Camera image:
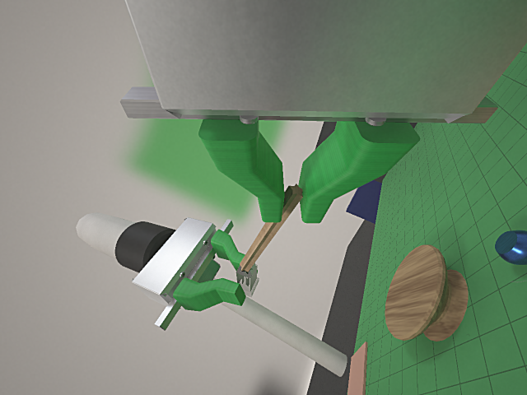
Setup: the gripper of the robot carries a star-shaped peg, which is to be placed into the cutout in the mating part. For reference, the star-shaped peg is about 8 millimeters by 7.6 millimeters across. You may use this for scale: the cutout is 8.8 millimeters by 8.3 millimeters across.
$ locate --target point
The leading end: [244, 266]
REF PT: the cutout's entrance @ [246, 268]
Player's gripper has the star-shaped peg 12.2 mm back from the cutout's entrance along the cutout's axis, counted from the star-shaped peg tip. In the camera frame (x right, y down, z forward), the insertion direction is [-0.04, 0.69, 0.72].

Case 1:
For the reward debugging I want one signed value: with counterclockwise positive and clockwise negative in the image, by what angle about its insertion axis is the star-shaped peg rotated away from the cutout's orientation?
23°
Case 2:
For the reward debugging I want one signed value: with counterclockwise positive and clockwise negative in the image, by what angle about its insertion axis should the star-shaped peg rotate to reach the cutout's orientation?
-23°
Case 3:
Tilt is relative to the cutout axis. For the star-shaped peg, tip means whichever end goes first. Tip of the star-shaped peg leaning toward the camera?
No
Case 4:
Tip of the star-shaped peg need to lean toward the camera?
Yes
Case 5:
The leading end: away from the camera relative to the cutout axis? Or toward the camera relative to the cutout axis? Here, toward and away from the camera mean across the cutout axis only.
Toward
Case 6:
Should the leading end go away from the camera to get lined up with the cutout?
Yes
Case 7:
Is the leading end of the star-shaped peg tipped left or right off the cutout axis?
Left
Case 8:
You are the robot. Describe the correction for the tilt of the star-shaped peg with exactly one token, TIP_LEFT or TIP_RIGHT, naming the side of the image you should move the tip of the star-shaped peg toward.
TIP_RIGHT
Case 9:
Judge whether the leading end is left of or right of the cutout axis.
Left
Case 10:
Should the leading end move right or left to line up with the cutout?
Right
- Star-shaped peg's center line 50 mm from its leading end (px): [270, 228]
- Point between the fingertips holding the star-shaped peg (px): [290, 202]
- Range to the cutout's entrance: 17.6 cm
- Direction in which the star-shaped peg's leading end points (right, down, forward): [-0.34, 0.63, 0.70]
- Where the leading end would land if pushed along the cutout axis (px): [245, 274]
